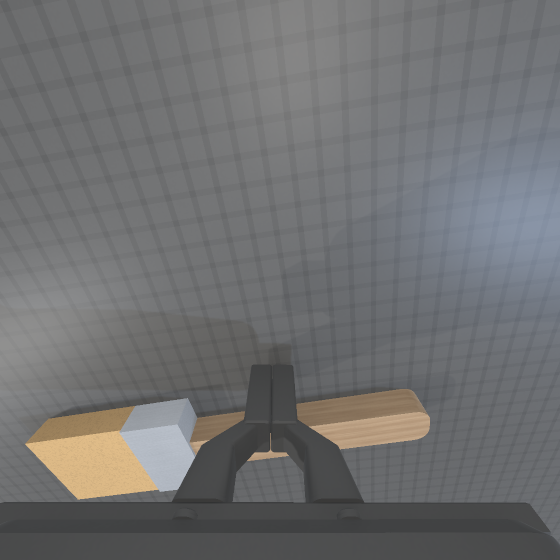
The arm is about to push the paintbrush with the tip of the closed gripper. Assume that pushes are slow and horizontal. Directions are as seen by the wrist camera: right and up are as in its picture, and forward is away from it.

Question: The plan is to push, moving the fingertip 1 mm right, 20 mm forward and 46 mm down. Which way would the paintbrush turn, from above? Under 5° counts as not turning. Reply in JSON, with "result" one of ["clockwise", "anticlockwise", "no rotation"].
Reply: {"result": "clockwise"}

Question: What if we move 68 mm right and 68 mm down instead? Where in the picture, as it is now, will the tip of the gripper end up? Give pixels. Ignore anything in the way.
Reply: (435, 541)
